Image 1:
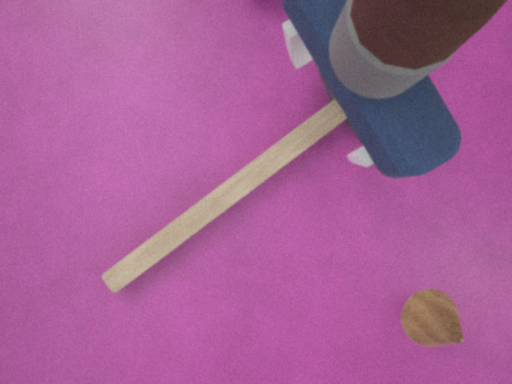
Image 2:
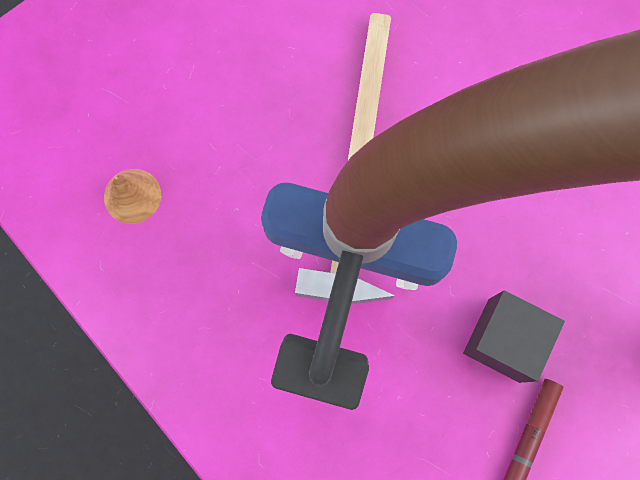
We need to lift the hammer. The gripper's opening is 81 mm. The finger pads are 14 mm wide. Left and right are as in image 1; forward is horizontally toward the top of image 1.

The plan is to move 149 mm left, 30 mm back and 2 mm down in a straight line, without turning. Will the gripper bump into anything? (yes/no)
no
